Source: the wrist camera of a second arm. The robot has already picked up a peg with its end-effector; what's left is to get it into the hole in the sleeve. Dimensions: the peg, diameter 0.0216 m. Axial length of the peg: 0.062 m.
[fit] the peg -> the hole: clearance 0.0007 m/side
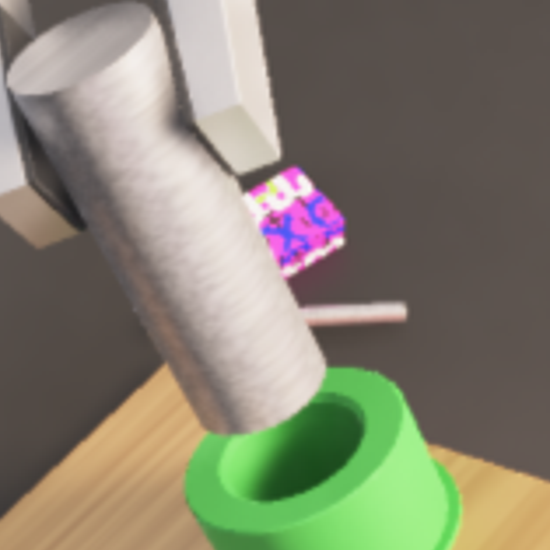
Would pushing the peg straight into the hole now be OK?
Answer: Yes. It's lined up and straight, so guide it straight in.
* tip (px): [260, 388]
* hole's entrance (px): [292, 446]
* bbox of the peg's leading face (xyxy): [196, 342, 324, 436]
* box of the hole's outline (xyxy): [226, 397, 359, 497]
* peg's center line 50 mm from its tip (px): [117, 118]
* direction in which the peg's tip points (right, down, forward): [0.37, 0.71, 0.60]
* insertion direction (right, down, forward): [0.36, 0.71, 0.60]
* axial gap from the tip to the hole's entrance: 12.4 mm
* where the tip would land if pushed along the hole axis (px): [290, 446]
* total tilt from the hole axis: 0.2°
